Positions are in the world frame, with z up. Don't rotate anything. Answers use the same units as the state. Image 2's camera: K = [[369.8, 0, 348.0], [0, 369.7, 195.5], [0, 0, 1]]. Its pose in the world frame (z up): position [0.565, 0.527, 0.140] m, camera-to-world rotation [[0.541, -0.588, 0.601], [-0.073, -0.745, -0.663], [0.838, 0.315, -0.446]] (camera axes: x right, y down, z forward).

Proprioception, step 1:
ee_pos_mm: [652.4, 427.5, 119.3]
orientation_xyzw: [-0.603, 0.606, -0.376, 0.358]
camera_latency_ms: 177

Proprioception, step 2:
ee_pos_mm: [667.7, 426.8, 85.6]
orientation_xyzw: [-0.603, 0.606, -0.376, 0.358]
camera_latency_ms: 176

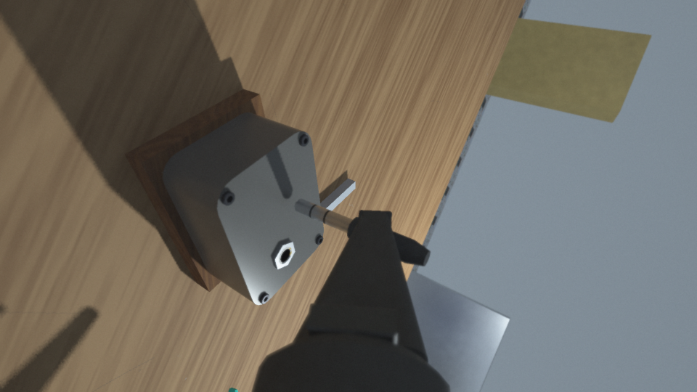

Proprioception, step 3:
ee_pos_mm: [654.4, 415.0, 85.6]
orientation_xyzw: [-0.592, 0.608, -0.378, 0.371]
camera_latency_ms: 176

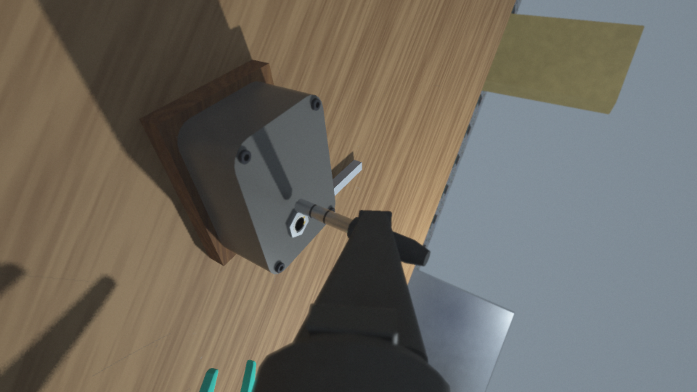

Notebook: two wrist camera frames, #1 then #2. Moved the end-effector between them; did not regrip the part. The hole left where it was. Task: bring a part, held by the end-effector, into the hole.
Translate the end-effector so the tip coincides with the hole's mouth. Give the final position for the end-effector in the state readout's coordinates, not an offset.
[654.4, 401.5, 83.9]
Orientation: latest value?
[-0.592, 0.608, -0.378, 0.371]
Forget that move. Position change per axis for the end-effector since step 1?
[2.0, -12.5, -33.7]
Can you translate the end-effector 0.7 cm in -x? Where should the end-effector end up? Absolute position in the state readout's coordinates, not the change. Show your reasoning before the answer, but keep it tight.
Now at [654.4, 415.0, 85.6]
Move by [-7.0, 0.0, 0.0]
x: 654.4 - 7.0 = 647.4
y: 415.0 + 0.0 = 415.0
z: 85.6 + 0.0 = 85.6
Answer: [647.4, 415.0, 85.6]
